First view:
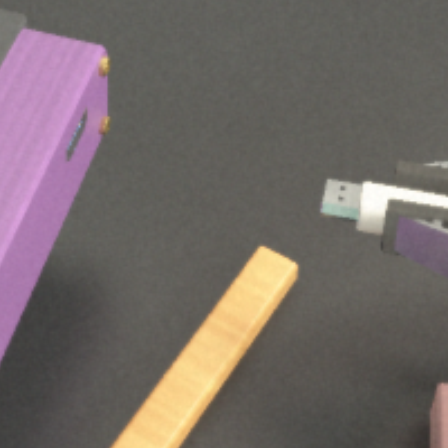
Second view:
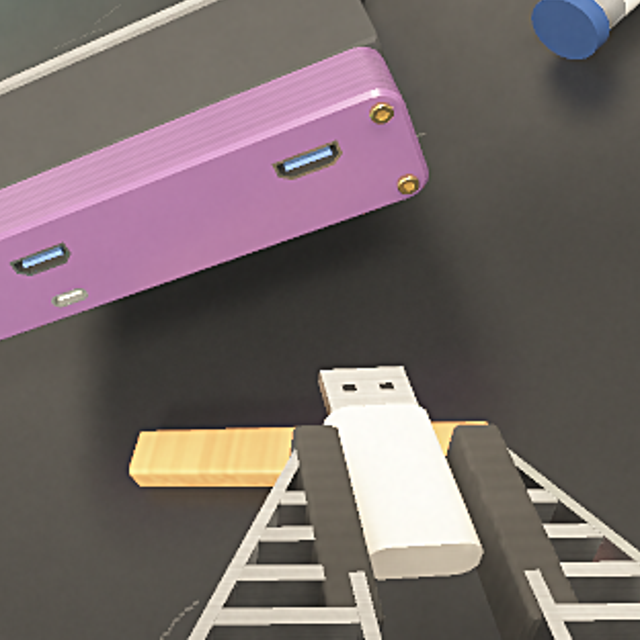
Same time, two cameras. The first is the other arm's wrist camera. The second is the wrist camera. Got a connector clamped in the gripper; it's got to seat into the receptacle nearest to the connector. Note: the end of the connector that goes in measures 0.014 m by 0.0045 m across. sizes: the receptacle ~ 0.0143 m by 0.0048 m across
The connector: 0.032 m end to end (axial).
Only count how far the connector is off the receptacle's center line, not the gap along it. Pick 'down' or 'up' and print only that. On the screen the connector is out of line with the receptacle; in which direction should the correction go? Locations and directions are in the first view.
up
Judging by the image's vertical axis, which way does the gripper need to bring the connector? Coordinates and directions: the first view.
Up
